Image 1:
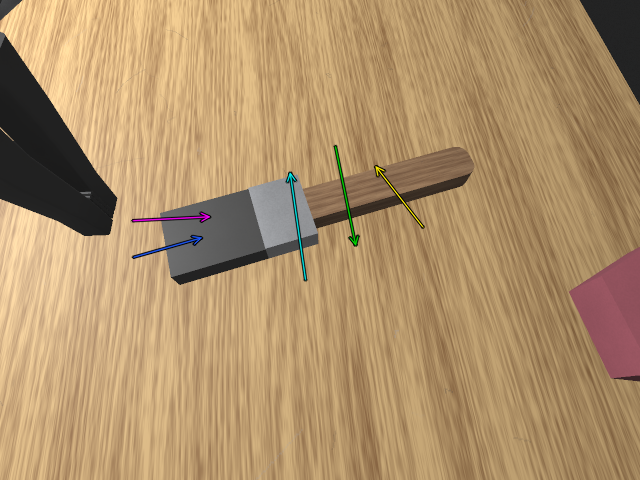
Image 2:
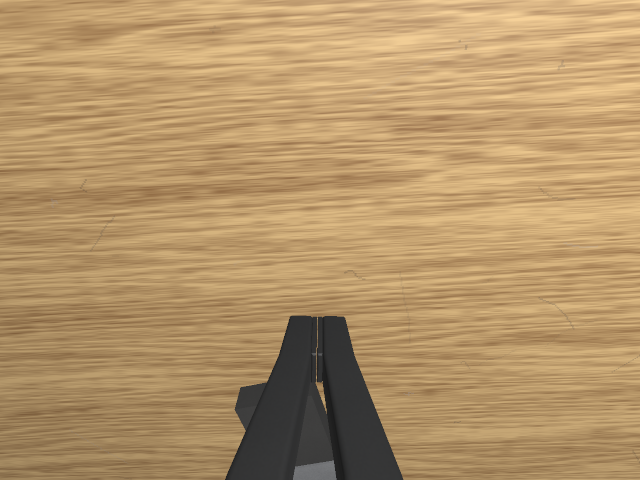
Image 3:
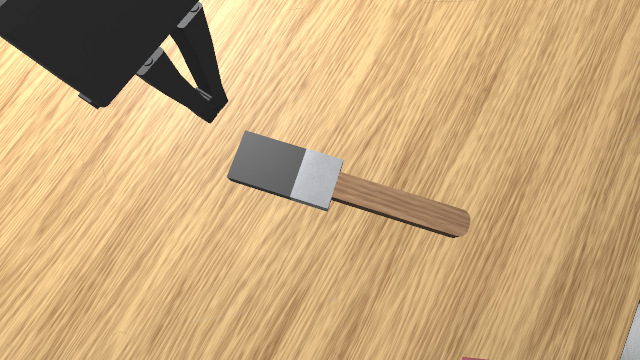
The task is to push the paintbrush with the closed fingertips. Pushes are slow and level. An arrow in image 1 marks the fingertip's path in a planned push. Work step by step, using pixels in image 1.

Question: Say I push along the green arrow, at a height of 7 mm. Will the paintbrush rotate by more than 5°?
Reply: Center of mass: [305, 209]
Path: [335, 146] to [355, 244]
Looking along the push, its line passes 22 mm left of the center of mass.
Pushing on the left turns it clockwise.
Answer: Yes
